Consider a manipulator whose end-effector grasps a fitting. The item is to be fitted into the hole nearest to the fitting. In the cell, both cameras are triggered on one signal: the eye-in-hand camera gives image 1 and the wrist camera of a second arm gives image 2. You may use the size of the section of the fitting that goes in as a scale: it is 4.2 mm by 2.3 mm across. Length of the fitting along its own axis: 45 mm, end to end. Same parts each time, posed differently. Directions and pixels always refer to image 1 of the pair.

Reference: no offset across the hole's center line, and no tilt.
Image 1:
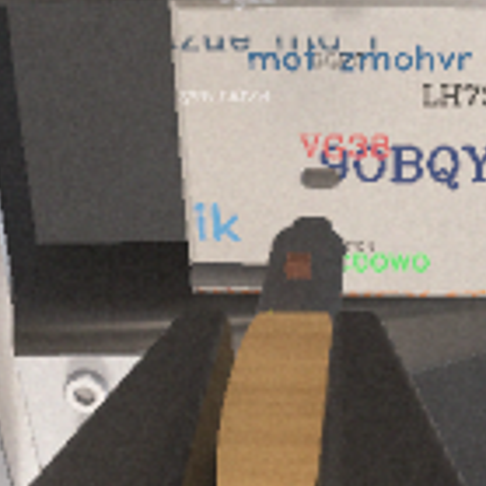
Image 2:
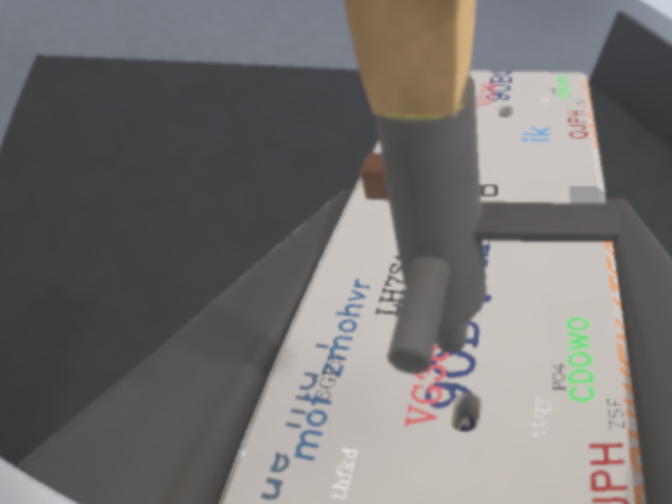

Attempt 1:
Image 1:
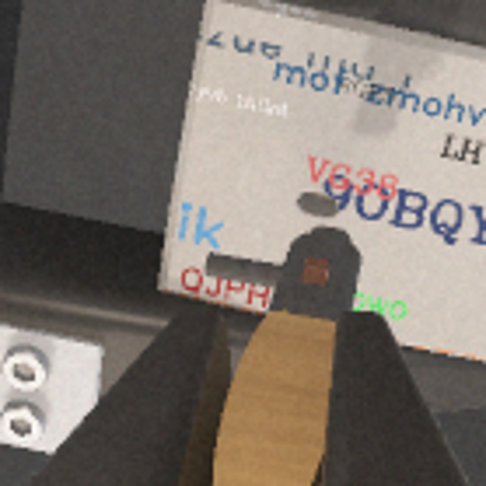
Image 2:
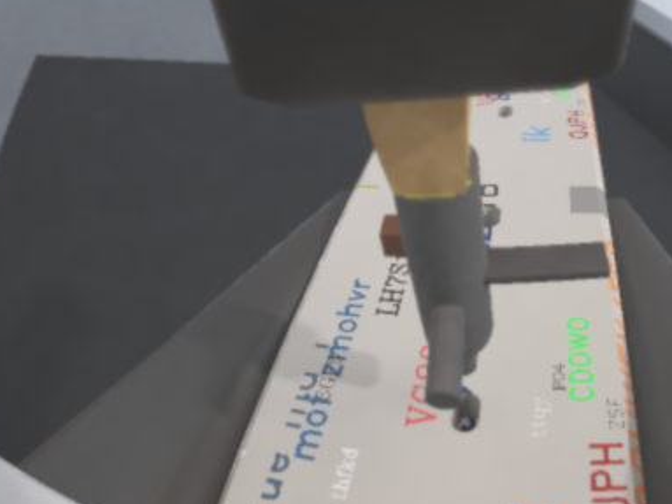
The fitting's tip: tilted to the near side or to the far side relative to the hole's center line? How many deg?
1° to the far side
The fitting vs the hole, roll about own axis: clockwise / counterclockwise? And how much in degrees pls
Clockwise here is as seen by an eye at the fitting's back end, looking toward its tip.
5° counterclockwise
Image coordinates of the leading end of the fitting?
[330, 236]
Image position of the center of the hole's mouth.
[318, 205]
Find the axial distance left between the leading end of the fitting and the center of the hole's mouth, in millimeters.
6.1

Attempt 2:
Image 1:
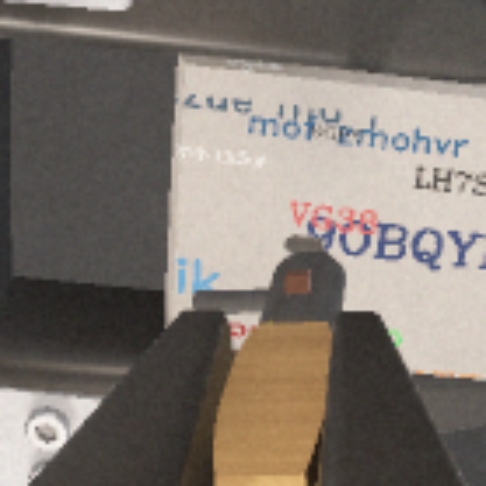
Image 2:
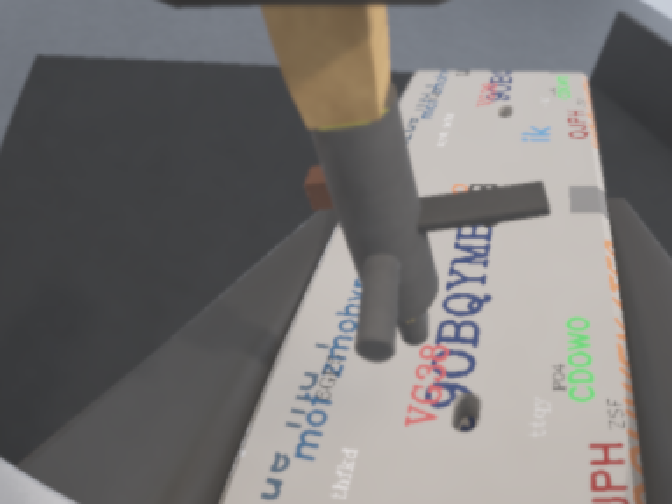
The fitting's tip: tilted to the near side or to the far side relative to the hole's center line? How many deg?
4° to the far side
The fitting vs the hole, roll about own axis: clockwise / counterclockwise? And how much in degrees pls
10° counterclockwise
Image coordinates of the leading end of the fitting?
[313, 261]
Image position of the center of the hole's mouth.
[304, 246]
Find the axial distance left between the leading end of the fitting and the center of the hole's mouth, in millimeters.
10.4

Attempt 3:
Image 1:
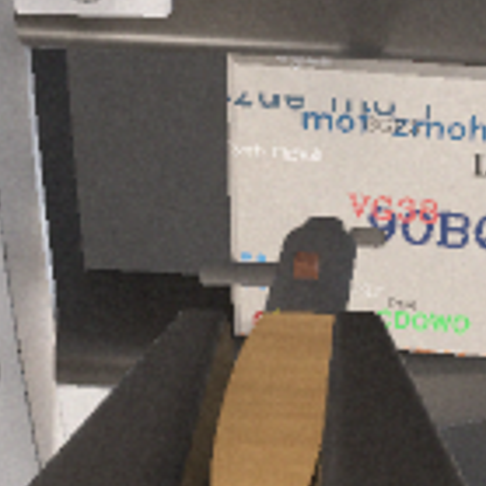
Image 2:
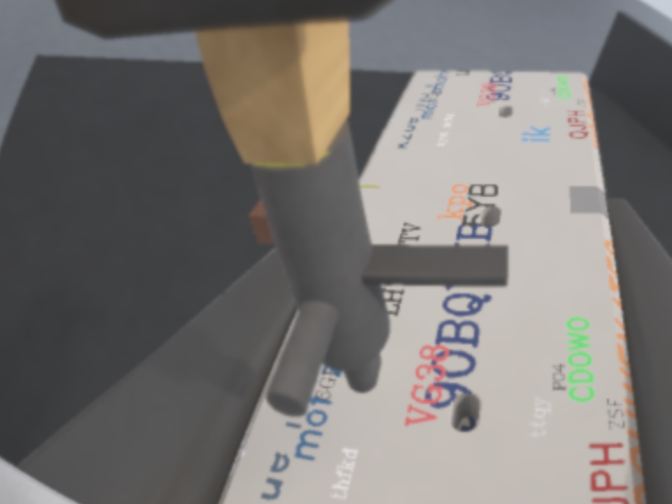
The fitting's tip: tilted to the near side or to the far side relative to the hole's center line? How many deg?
2° to the far side
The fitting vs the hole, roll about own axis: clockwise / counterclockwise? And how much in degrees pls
2° counterclockwise
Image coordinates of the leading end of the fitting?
[324, 226]
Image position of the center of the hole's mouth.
[366, 237]
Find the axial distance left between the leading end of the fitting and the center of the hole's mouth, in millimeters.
10.0

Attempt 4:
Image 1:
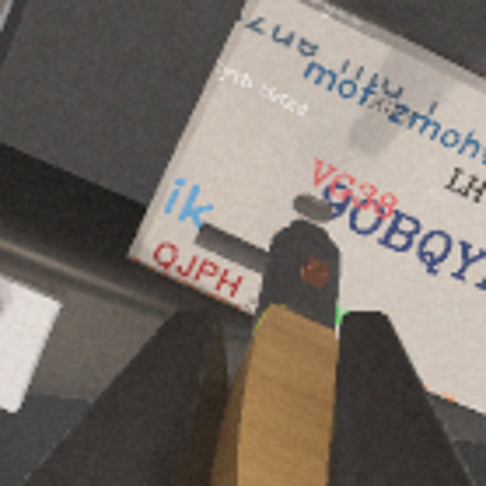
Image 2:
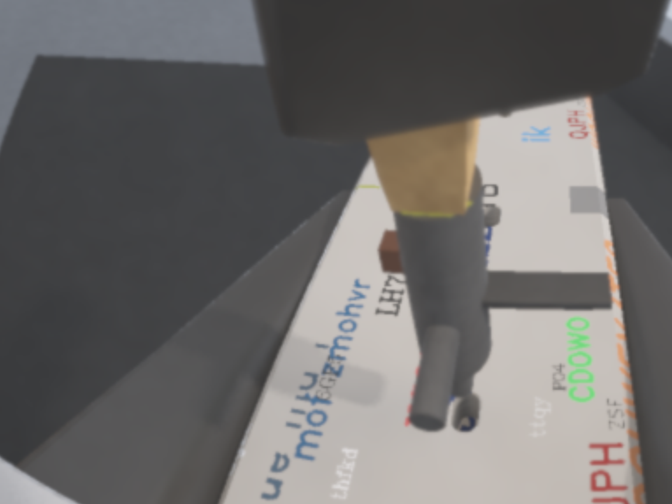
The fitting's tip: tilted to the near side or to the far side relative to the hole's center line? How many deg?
0°
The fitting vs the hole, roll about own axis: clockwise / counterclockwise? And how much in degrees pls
0°
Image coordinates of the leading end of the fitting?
[309, 231]
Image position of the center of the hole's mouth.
[312, 208]
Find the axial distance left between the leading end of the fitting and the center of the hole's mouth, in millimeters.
5.5
